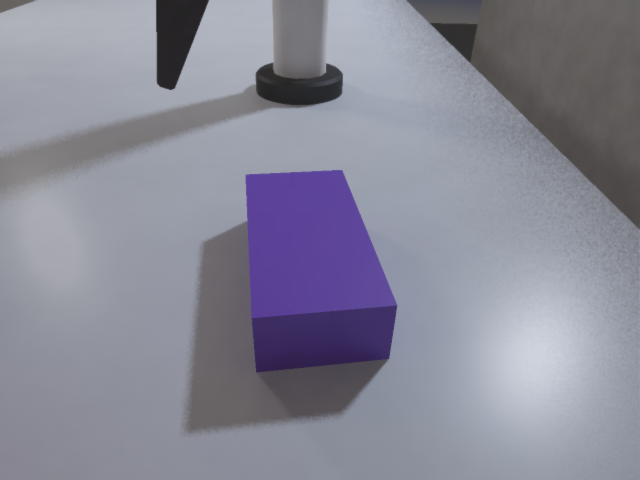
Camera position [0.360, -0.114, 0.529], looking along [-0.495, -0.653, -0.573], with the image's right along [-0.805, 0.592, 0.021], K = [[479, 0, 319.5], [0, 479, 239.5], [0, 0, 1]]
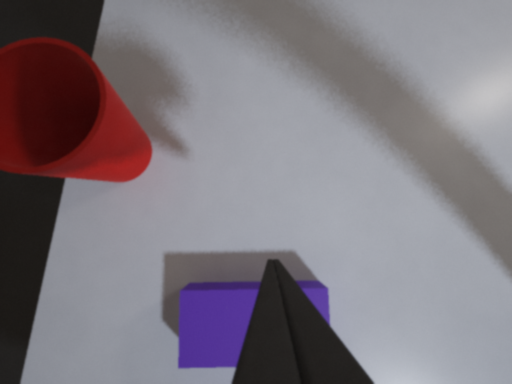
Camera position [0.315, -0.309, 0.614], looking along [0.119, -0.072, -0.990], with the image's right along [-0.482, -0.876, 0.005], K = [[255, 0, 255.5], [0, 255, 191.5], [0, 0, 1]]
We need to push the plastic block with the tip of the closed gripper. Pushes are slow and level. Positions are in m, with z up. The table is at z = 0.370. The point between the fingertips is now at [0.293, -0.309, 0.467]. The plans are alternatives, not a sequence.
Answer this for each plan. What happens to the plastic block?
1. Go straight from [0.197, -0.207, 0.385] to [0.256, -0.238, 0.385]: It slides, and turns clockwise by about 15° (seen from above).
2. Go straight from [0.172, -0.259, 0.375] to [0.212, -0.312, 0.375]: It slides, and turns counterclockwise by about 15° (seen from above).
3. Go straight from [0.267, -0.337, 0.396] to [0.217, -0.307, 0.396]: It slides, and turns clockwise by about 30° (seen from above).
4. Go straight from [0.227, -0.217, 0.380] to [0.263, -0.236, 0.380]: It slides, and turns clockwise by about 20° (seen from above).
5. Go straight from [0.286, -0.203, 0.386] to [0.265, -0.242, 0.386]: It slides along with almost no turn.
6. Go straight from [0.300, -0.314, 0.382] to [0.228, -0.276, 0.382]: It slides, and turns clockwise by about 35° (seen from above).
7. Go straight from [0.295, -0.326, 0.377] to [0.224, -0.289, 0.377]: It slides, and turns clockwise by about 45° (seen from above).
